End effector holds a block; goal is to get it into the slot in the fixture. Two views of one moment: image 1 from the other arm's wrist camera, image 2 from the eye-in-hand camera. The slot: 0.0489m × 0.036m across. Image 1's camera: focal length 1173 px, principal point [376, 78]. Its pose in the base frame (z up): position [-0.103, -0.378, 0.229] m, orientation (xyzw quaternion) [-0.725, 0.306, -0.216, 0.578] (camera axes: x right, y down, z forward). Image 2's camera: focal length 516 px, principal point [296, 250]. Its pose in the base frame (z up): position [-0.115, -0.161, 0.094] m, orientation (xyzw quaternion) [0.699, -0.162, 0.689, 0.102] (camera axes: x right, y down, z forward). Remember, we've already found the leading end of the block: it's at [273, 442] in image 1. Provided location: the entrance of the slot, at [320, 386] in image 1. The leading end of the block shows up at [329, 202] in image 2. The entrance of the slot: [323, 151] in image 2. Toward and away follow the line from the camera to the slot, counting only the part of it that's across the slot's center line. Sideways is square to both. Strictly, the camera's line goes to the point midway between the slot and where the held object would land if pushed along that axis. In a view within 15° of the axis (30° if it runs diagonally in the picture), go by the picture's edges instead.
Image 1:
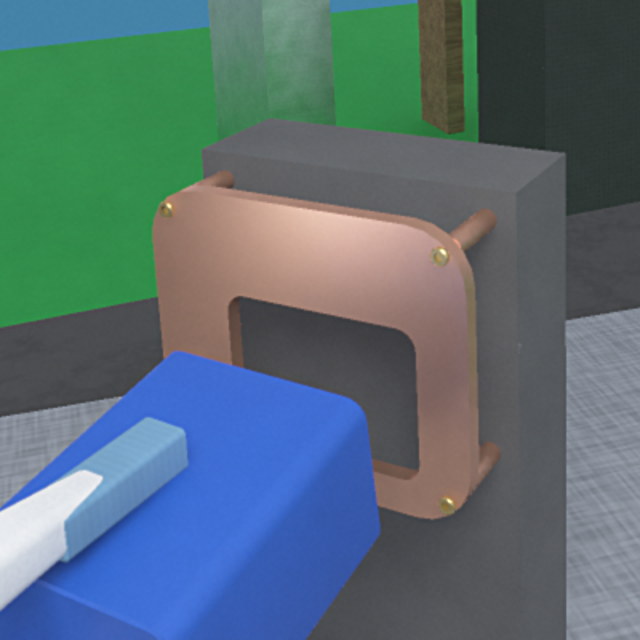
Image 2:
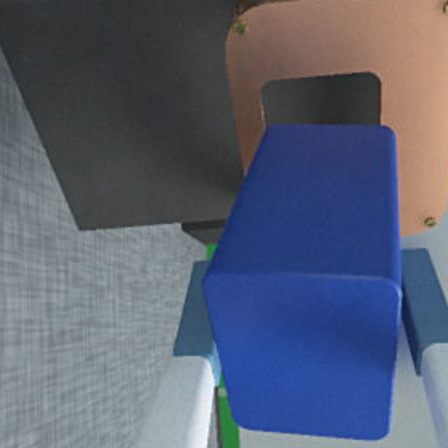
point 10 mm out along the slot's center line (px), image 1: [296, 406]
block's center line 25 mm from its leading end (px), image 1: [199, 525]
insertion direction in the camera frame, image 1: [0.49, -0.23, 0.84]
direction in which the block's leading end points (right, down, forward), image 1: [0.49, -0.38, 0.79]
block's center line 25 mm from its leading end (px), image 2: [321, 257]
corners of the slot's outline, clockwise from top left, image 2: [257, 81], [381, 70], [379, 210], [275, 219]
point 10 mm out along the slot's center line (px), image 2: [326, 167]
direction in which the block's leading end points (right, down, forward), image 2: [0.13, -0.62, 0.78]
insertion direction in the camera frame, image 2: [-0.03, -0.62, 0.78]
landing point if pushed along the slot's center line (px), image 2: [324, 161]
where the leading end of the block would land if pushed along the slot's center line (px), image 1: [333, 389]

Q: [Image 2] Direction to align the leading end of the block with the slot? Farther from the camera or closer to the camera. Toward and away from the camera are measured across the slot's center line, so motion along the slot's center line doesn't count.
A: closer

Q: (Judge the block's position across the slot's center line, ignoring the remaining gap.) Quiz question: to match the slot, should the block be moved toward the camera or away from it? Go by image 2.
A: Toward it

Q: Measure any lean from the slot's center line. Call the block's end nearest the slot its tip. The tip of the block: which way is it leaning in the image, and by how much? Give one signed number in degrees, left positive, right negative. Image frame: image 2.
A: -9.1°

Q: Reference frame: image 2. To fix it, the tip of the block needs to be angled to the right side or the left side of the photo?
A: It needs to be angled to the left side.

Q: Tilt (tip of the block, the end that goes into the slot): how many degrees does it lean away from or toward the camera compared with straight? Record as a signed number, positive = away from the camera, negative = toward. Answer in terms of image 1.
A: -7.0°

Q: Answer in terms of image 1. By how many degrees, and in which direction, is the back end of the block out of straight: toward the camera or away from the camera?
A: 7.0°, away from the camera

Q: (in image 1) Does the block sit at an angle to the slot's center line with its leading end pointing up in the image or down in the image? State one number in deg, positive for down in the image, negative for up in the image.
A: -6.0

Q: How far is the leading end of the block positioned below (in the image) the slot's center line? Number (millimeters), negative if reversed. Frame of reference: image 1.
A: 2.5
